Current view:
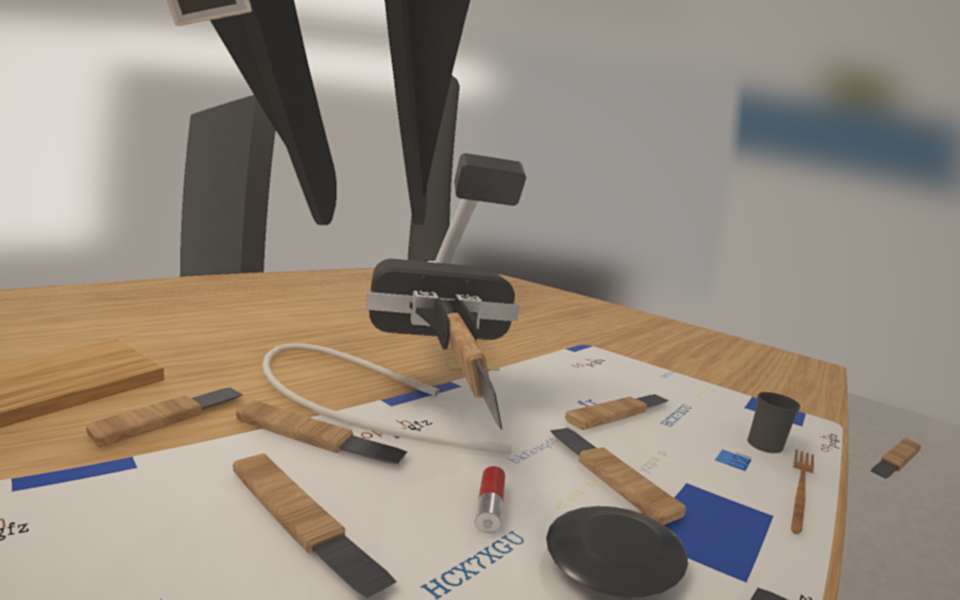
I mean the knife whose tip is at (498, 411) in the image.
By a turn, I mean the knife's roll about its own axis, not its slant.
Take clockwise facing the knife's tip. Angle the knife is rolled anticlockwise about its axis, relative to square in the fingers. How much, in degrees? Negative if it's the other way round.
18
